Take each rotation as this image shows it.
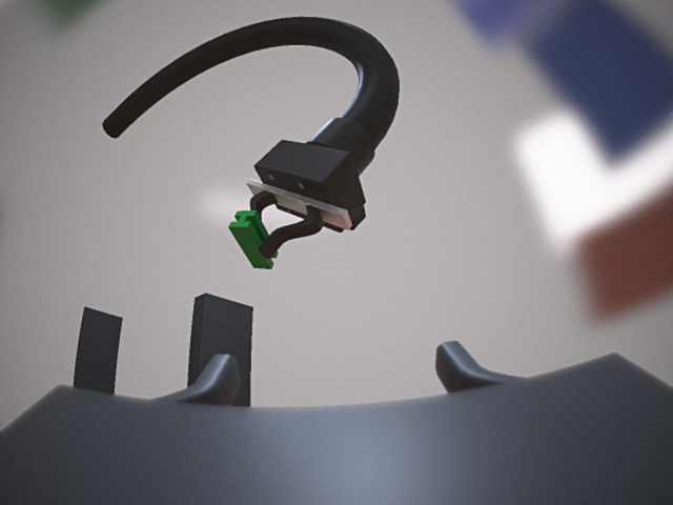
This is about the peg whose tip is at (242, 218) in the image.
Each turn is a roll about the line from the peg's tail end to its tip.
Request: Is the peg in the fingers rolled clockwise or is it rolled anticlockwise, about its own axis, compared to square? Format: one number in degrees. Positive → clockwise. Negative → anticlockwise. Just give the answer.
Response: -24
